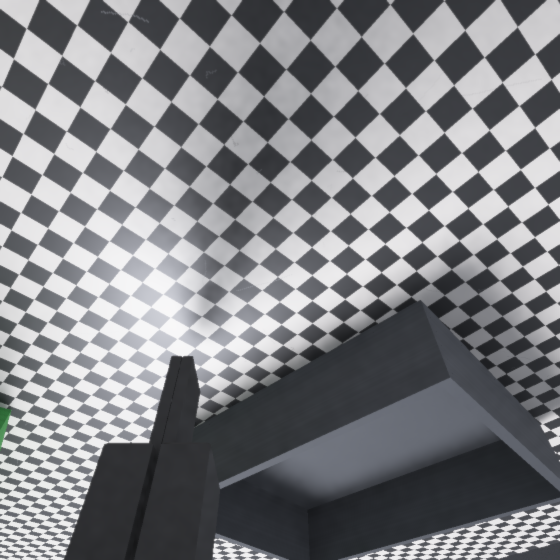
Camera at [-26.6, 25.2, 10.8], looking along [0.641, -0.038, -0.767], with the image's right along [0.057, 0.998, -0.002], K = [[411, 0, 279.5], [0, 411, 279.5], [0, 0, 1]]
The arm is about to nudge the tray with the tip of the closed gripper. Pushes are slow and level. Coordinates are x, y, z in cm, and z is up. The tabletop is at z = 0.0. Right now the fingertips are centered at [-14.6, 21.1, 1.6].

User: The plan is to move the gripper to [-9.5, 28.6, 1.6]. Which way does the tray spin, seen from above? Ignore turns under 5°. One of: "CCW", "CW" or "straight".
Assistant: CW

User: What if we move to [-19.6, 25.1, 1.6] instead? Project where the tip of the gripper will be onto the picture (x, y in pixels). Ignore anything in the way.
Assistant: [291, 259]

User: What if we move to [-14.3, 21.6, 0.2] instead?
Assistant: [207, 349]
